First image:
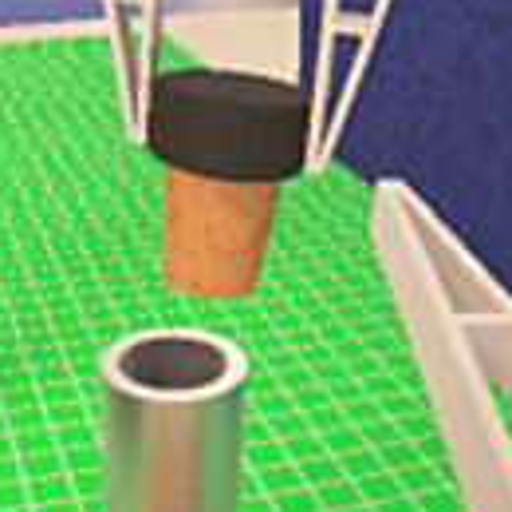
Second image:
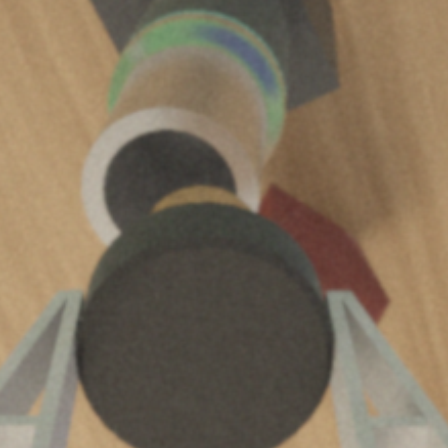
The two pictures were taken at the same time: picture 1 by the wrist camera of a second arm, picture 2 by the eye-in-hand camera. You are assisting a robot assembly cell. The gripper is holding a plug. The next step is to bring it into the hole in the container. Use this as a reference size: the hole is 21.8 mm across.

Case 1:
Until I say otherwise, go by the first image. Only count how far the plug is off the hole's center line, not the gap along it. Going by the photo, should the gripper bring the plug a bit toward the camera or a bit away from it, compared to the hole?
A bit away from the camera, 1.6 mm.

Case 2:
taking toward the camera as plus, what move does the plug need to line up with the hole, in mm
-1.6 mm

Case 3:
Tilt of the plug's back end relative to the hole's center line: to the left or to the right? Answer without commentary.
Right

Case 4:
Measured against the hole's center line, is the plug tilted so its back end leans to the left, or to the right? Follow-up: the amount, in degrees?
Right, 7 degrees

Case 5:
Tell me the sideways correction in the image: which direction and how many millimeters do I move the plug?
Left, 6.7 mm

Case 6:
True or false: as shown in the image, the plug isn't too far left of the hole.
True

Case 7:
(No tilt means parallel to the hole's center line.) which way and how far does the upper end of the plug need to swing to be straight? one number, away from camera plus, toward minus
-3°
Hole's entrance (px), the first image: x=173, y=362
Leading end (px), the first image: x=209, y=279
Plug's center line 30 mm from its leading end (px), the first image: x=231, y=122
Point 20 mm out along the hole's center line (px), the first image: x=174, y=268
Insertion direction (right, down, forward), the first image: [0.02, 0.92, 0.40]
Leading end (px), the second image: x=202, y=245
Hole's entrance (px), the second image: x=169, y=194
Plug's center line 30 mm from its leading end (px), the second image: x=204, y=336
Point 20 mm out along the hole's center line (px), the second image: x=153, y=248
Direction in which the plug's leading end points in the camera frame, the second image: [-0.03, -0.45, 0.89]
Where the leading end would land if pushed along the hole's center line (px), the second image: x=212, y=196
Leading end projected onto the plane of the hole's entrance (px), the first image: x=208, y=367

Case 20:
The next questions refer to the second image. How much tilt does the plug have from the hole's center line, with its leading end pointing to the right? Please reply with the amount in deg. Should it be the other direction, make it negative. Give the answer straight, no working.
-4

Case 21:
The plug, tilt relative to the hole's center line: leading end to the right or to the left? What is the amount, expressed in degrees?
Left, 4 degrees
